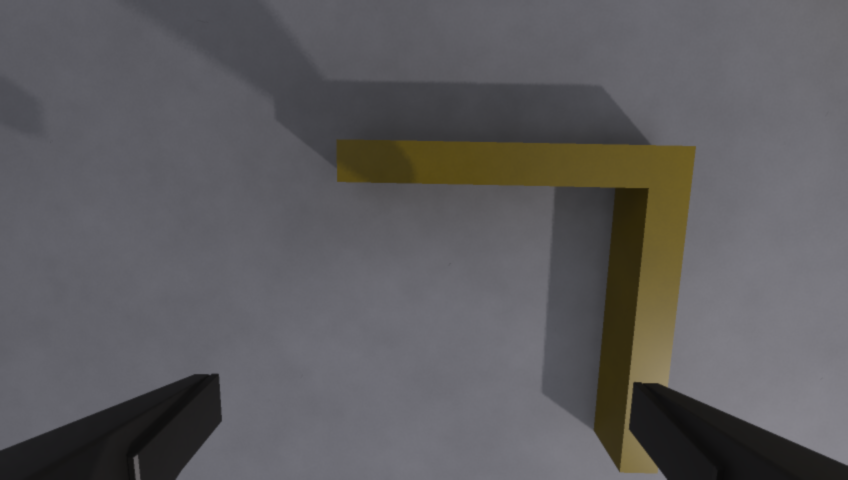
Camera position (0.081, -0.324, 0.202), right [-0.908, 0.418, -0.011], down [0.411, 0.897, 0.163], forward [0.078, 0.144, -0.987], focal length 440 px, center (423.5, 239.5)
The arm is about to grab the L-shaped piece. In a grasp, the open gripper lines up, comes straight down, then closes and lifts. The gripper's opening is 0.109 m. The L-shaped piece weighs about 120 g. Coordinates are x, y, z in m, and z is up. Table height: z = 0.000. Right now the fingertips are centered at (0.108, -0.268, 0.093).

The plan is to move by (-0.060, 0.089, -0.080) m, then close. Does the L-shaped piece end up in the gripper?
Yes.
